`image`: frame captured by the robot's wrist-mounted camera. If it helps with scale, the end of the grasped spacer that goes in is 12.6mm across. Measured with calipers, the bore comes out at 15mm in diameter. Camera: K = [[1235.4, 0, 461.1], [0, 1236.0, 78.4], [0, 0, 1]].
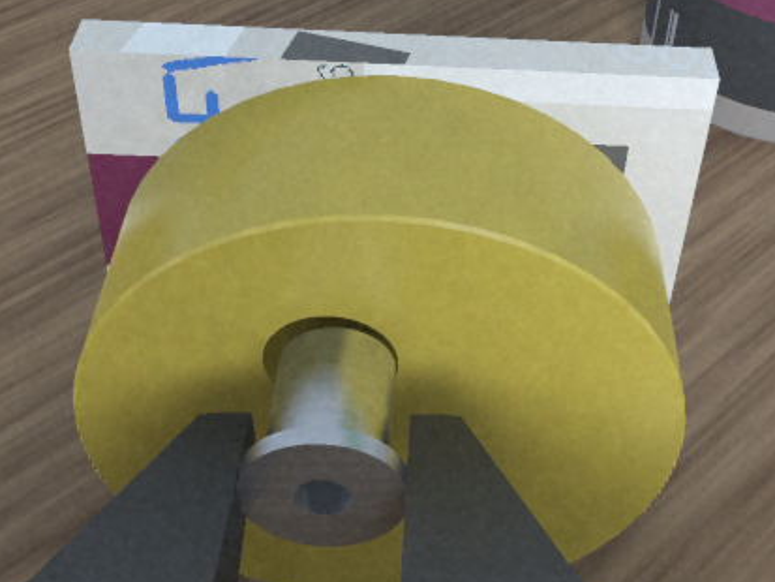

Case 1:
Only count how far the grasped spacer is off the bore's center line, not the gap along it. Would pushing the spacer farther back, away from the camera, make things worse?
No
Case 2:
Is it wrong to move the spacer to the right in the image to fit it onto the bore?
Yes
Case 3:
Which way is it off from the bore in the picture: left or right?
Right
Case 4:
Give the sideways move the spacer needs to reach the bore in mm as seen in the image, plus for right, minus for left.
-0.8 mm
